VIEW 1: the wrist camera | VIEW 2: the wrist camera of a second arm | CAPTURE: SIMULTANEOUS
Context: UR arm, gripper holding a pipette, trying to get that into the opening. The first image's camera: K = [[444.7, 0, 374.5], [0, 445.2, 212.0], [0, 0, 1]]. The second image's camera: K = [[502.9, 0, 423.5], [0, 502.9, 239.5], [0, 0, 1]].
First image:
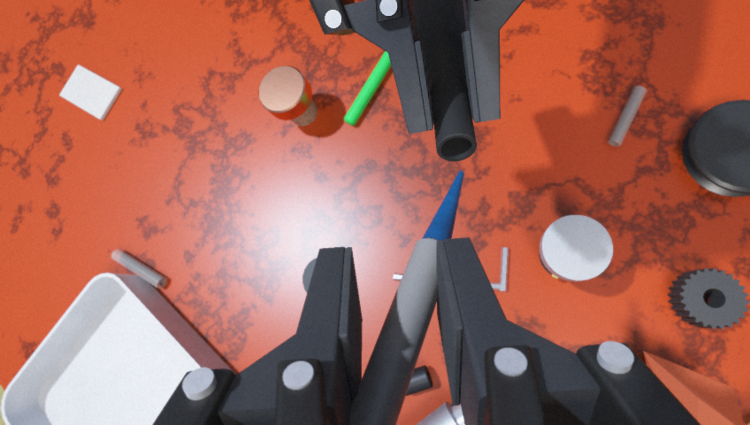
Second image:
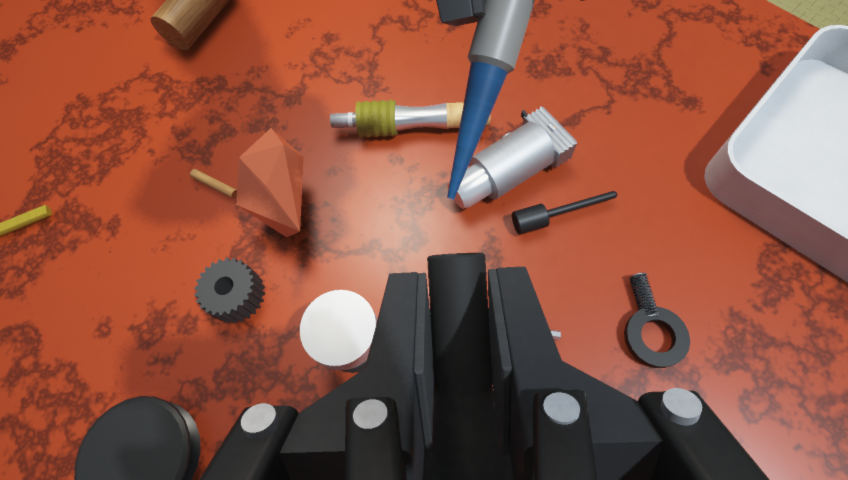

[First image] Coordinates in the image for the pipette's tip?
(461, 172)

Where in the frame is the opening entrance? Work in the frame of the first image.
(456, 148)

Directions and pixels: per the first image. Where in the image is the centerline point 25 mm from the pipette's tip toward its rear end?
(435, 244)

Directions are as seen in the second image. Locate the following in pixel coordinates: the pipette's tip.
(450, 198)

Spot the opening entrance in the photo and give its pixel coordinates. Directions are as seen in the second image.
(455, 254)

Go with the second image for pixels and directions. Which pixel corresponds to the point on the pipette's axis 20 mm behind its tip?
(480, 98)

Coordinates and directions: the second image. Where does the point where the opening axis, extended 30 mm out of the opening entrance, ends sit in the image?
(447, 105)

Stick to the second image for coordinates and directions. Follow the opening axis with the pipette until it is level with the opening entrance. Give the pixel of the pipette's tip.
(453, 254)

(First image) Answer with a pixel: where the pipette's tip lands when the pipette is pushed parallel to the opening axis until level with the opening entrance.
(457, 143)

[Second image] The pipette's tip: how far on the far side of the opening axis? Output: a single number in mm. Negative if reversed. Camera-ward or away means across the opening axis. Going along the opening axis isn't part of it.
-2

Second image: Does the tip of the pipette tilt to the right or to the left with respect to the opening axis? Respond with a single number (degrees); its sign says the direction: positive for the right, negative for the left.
-20

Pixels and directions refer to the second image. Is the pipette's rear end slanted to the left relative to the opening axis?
No

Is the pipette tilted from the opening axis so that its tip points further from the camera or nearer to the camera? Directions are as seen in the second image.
Further

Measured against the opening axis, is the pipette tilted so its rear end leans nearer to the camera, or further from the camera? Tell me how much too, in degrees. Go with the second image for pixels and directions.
6° nearer
